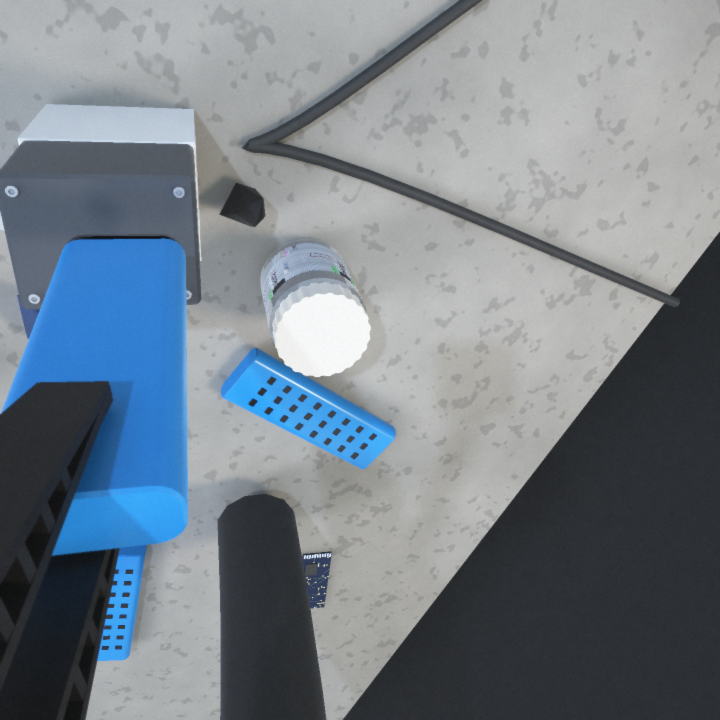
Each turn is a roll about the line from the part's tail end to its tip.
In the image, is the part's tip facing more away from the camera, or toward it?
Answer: away

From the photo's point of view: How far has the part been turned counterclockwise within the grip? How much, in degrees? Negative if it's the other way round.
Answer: -5

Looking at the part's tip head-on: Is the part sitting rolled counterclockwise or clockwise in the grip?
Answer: counterclockwise
